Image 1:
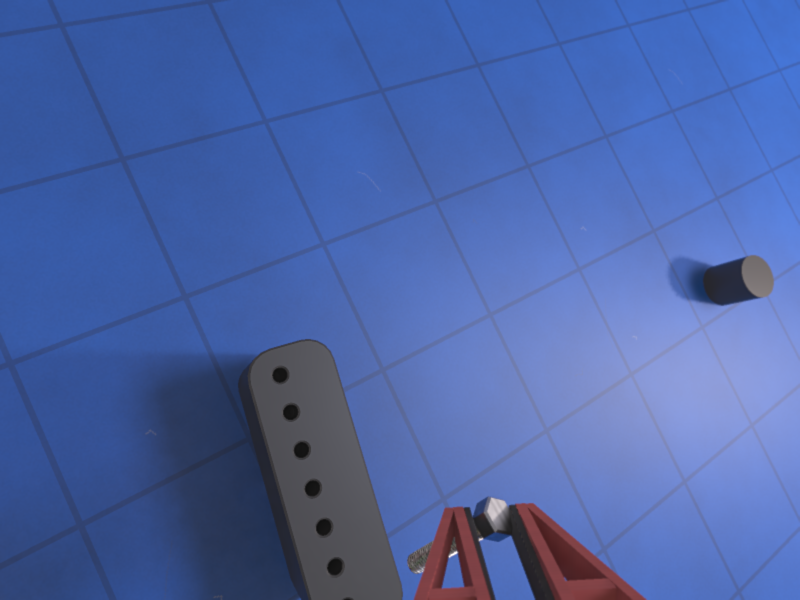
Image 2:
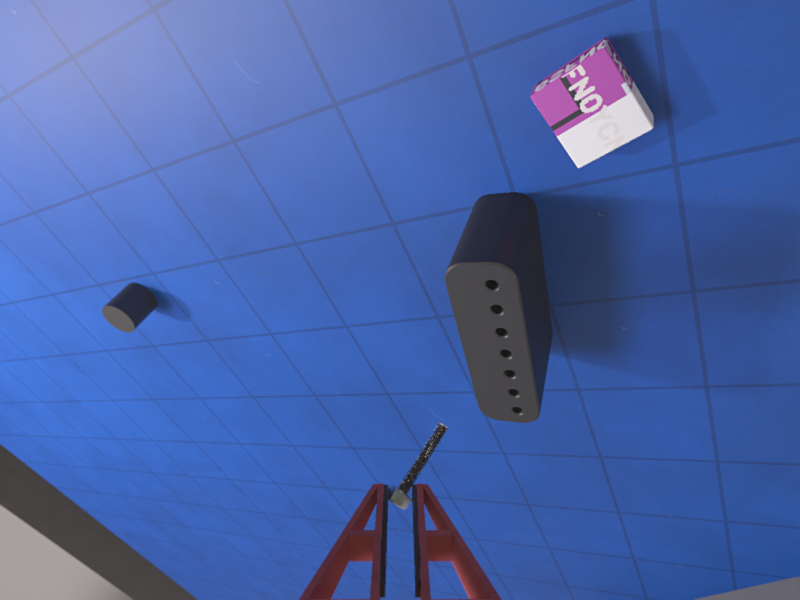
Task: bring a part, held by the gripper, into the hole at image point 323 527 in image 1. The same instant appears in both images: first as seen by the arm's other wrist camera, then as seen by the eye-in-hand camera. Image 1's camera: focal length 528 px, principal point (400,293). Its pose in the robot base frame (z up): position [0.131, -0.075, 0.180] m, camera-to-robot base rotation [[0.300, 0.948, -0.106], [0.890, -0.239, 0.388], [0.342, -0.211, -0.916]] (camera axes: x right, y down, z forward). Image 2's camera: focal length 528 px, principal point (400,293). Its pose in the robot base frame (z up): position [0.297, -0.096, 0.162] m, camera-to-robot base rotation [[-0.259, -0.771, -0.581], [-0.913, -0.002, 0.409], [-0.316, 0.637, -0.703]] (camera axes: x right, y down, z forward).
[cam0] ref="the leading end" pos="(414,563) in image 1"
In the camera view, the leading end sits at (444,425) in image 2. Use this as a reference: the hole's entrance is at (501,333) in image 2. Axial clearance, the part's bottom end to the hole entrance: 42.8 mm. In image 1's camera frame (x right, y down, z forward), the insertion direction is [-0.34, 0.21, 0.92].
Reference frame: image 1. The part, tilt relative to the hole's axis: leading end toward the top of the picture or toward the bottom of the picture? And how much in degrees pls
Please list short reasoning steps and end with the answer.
Leading end at (414,563)
20 mm back along its center line: (478,527)
If it were straight, that would be at (458,594)
The difference has a component of 59.3 px toward the top of the picture
At about 6.29 px/mm, that's 59.3 / 6.29 = 9.4 mm
Its tail end leans asin(9.4 / 20) = 28° that way, so its leading end points toward the bottom of the picture
=> down, 28°
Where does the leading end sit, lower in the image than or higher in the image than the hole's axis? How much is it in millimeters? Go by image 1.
higher, 0.5 mm
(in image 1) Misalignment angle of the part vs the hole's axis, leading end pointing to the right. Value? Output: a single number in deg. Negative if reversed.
-17
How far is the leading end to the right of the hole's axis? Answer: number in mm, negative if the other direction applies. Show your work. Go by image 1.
Leading end at (414,563), hole at (323,527)
Gap along the axis ≈ 42.8 mm
Pushed straight in, it lands at (357,523)
Its miss has a component of 33.6 px to the right
Scale that way ≈ 3.6 px/mm
Offset = 33.6 / 3.6 = 9.3 mm
=> 9.3
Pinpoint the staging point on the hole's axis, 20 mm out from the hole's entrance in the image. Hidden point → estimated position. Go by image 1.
(341,544)
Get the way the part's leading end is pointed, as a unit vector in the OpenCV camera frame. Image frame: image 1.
[-0.56, 0.61, 0.56]
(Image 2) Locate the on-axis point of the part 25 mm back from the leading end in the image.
(397,499)
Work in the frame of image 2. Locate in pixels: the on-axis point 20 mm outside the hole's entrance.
(490,375)
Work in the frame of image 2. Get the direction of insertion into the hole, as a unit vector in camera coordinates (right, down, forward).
[0.32, -0.64, 0.70]
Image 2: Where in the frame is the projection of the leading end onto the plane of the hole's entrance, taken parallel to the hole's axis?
(475,327)
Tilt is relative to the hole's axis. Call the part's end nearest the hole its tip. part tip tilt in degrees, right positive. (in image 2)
16
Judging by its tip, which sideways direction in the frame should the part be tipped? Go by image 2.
Left
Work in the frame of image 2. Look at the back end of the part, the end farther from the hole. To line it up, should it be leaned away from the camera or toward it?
Toward it
